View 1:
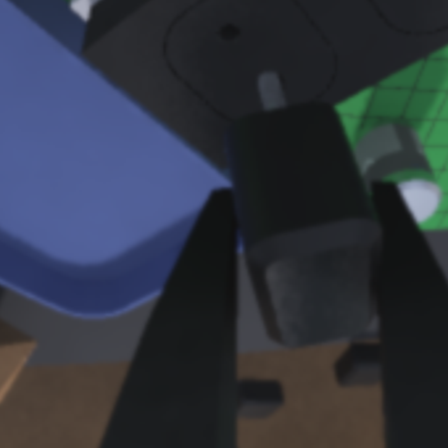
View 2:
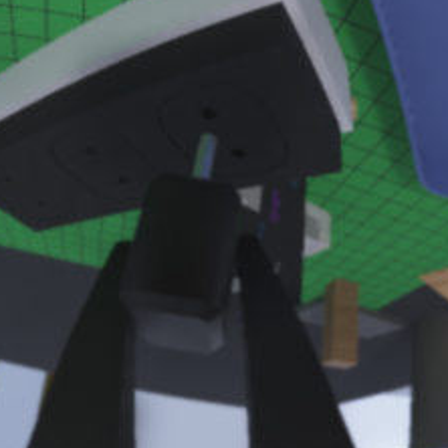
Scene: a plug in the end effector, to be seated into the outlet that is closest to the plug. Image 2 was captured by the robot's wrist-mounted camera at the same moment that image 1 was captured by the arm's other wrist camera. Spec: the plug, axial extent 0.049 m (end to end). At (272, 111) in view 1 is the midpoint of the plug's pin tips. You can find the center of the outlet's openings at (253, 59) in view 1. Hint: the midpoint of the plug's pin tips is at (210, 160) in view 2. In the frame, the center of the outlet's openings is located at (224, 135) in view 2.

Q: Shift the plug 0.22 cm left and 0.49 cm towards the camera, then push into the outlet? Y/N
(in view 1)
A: No. Swing the plug's rear end 2° left, pivoting on its leading end. Turn it 27° counterclockwise, as seen from its rear end. Then make that move, and push it straight in.
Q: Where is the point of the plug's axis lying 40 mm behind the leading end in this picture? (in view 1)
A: (311, 260)
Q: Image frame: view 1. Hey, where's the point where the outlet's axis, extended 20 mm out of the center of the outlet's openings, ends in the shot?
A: (263, 117)
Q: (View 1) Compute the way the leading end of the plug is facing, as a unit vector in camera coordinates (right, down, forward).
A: [-0.23, -0.78, 0.58]
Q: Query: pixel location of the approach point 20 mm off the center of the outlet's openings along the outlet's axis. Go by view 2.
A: (216, 190)
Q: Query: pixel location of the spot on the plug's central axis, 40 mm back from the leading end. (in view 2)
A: (181, 297)
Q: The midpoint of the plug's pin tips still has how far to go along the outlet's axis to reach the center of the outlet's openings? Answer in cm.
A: 1.34 cm
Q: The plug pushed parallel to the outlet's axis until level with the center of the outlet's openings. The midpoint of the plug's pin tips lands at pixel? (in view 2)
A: (216, 124)
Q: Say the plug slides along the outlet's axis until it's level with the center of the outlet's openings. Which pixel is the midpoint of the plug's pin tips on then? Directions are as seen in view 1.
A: (265, 73)
